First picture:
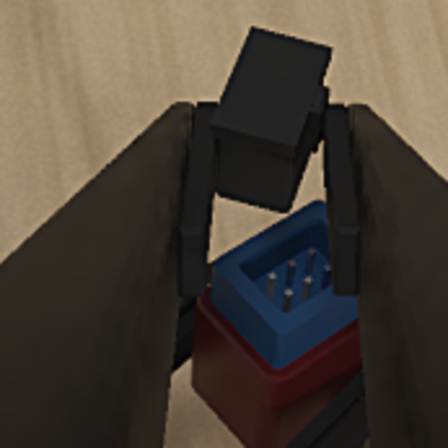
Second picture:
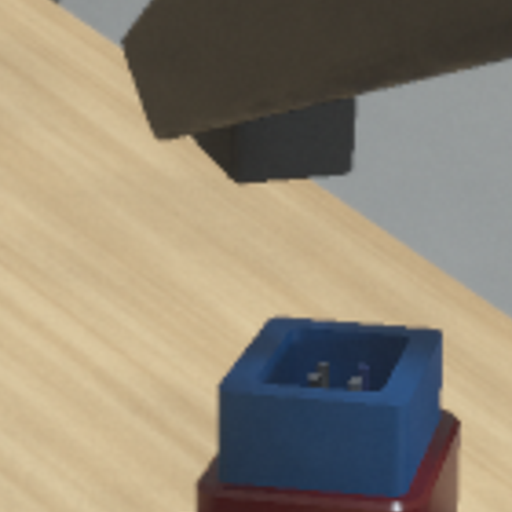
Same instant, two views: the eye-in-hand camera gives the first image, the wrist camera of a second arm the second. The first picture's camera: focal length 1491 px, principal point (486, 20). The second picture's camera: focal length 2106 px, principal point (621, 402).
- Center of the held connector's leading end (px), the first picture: (268, 163)
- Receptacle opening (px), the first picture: (301, 263)
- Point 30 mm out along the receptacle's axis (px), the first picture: (329, 83)
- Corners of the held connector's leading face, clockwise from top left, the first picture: (247, 111), (320, 130), (289, 217), (213, 197)
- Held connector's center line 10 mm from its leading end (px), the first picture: (271, 108)
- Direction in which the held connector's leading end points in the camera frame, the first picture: [-0.15, 0.64, 0.75]
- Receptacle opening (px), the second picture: (335, 358)
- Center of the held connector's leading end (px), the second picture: (262, 148)
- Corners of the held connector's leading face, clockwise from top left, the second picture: (172, 121), (289, 113), (356, 175), (233, 186)
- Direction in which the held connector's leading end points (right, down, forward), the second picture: [-0.11, 0.88, 0.45]
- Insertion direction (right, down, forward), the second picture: [-0.06, 0.94, 0.35]
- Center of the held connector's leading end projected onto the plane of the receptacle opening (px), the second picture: (263, 368)
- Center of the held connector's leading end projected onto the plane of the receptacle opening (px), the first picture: (256, 252)
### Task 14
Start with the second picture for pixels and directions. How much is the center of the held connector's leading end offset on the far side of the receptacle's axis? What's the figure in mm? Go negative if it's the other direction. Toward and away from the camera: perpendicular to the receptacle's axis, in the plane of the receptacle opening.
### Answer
-2.1
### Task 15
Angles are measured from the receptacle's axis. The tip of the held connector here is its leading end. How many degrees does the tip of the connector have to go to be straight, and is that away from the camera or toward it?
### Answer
7°, toward the camera
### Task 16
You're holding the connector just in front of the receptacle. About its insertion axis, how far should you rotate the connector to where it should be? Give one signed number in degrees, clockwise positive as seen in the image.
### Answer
+34°
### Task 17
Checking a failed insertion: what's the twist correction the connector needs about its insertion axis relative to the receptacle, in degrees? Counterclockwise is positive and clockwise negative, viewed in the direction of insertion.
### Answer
-34°
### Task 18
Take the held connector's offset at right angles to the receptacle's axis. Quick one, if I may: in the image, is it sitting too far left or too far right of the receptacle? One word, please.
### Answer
left
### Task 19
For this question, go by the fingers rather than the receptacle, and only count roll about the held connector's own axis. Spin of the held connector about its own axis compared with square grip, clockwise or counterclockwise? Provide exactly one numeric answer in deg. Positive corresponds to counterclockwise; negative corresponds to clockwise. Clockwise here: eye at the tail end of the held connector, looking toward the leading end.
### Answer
-17
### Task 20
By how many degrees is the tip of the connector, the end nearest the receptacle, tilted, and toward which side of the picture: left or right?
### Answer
2° to the left
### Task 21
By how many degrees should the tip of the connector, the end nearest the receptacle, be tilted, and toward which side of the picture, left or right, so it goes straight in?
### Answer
2° to the right
